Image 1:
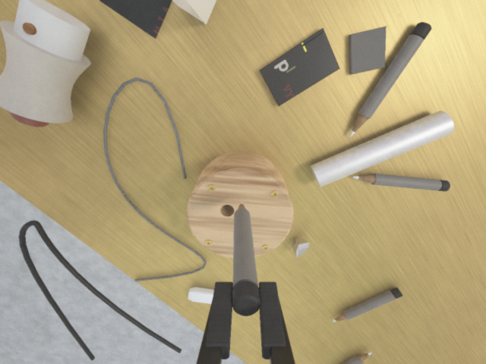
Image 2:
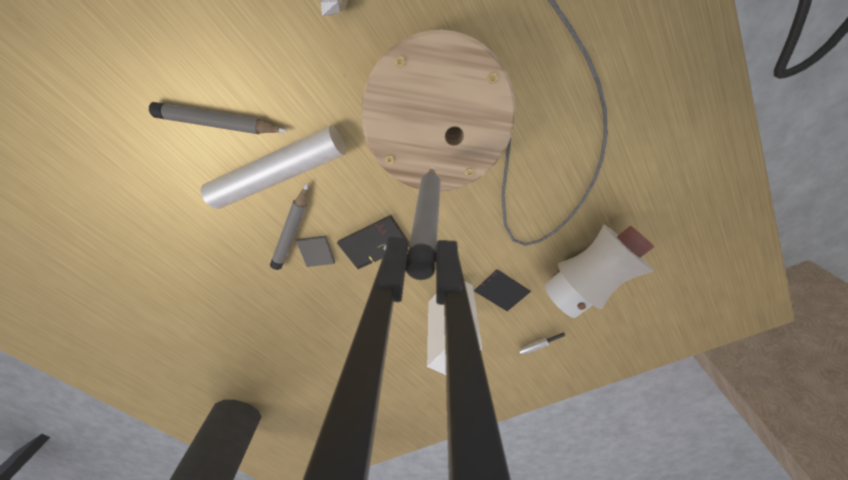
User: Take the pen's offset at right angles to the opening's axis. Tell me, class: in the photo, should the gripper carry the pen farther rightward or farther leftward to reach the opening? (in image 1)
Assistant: It should carry it farther leftward.

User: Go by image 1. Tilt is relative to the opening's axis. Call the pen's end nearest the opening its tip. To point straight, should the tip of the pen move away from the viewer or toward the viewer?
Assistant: toward

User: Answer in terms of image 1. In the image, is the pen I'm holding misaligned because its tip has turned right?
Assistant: No

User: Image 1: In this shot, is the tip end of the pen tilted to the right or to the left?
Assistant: It's tilted to the left.

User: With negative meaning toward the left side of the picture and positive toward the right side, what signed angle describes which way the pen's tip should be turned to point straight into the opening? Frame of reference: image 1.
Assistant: +2°

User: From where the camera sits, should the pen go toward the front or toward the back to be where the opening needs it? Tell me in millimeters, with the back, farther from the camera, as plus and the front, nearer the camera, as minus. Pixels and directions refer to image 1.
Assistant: +16 mm

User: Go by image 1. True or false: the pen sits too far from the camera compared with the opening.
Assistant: False

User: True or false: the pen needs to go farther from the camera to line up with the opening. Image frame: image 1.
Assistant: True
